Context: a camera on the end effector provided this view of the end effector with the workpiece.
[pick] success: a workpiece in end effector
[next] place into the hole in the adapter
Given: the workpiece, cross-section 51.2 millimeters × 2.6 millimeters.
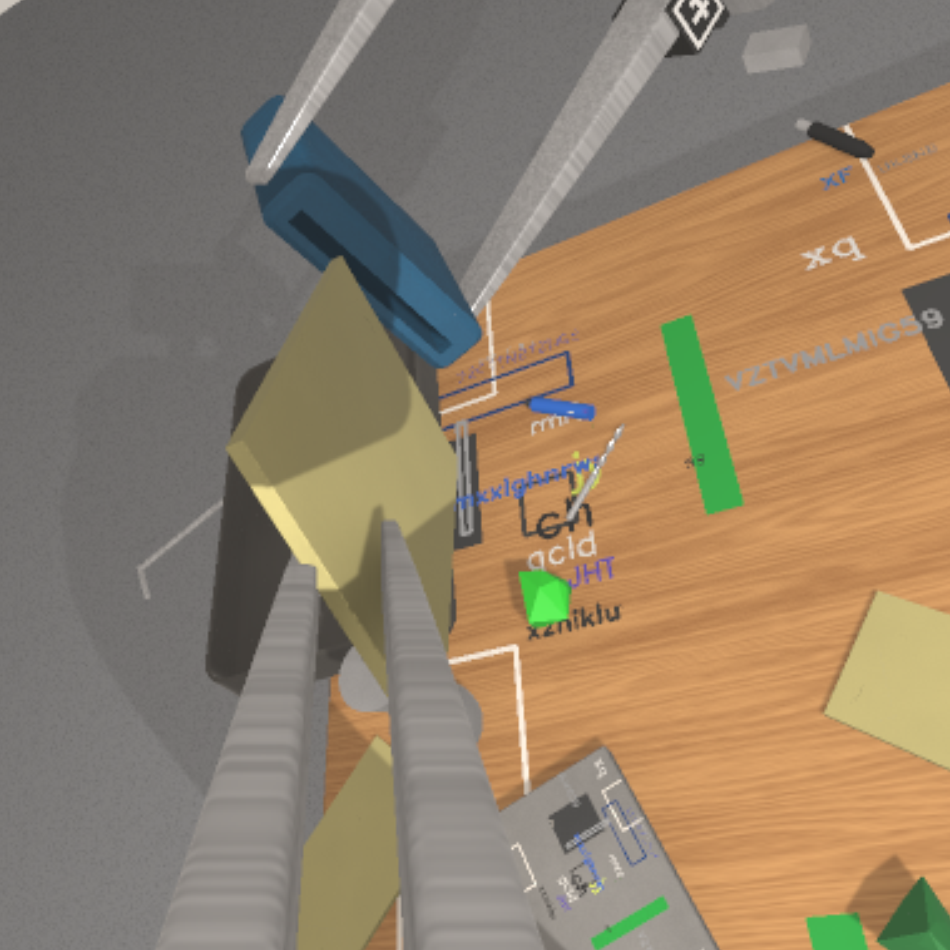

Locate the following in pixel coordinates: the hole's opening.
(375, 287)
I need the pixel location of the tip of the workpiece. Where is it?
(396, 362)
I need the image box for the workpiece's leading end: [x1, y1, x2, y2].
[330, 254, 457, 462]
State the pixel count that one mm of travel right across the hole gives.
4.5
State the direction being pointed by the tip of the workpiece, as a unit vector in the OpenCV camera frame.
[0.11, -0.36, 0.92]
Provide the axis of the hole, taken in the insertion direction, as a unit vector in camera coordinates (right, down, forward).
[-0.20, -0.59, 0.78]
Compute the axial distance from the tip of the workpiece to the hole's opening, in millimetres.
20.0 mm
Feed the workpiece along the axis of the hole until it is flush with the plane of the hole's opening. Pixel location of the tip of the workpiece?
(376, 311)
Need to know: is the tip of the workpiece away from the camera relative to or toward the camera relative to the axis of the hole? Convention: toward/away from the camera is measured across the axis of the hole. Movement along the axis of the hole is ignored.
away
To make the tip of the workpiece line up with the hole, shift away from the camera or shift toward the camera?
toward
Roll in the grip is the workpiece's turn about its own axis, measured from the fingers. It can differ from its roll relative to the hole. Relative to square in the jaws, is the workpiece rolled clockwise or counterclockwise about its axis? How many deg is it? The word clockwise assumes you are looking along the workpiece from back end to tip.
counterclockwise, 30°
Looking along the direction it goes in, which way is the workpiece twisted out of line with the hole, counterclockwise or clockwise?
It's twisted 13° clockwise out of line.
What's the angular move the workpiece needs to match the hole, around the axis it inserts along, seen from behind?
13 degrees counterclockwise
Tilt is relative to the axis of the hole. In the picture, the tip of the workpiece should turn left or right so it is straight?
left
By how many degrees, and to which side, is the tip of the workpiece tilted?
12° to the right
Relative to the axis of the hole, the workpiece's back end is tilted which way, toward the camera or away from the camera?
toward
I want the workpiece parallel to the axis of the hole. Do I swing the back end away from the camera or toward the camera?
away
